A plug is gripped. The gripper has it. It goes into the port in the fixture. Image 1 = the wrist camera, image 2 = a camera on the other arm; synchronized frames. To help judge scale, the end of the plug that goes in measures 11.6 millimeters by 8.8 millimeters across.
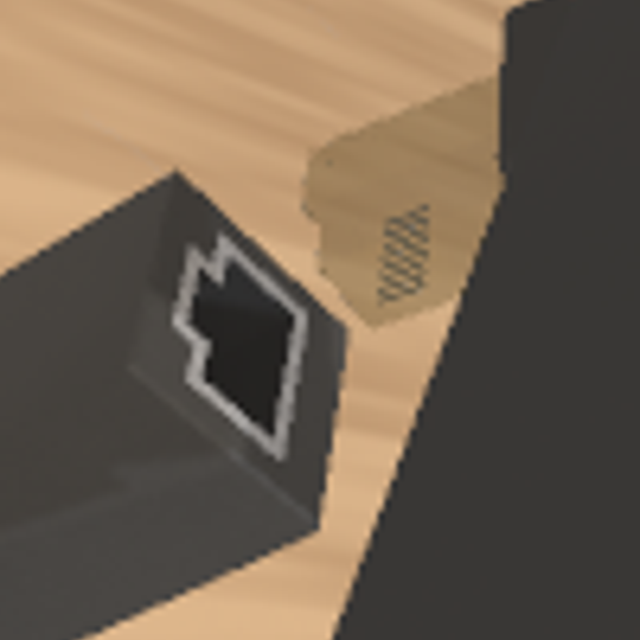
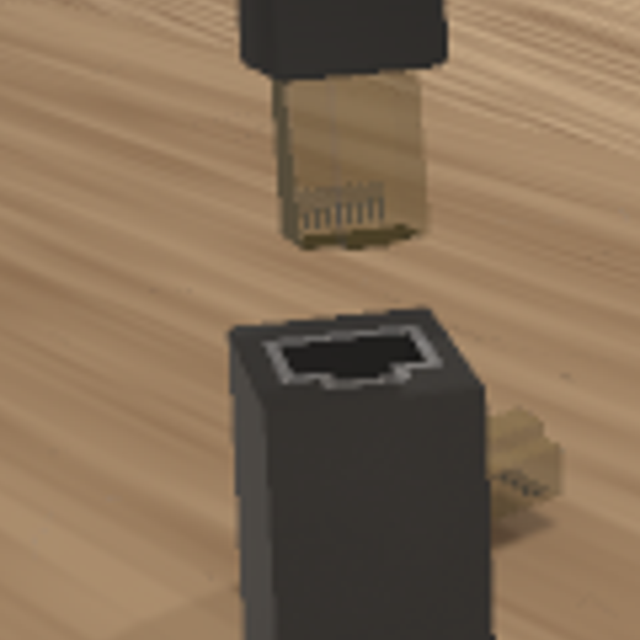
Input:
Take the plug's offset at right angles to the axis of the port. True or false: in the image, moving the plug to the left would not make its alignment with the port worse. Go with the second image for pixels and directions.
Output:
True
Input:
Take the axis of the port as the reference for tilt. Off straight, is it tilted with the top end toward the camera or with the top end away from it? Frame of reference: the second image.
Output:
Top away
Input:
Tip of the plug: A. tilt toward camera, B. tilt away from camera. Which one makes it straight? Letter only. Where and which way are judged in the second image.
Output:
B
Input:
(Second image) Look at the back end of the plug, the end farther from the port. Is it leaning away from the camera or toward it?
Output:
Away
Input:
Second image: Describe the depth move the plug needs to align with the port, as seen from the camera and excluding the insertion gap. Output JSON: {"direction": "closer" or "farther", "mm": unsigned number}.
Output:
{"direction": "farther", "mm": 3.9}
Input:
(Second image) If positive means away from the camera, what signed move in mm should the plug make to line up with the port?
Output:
+3.9 mm
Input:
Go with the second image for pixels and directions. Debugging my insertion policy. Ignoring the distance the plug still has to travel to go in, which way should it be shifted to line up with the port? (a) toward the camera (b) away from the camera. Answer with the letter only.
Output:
b
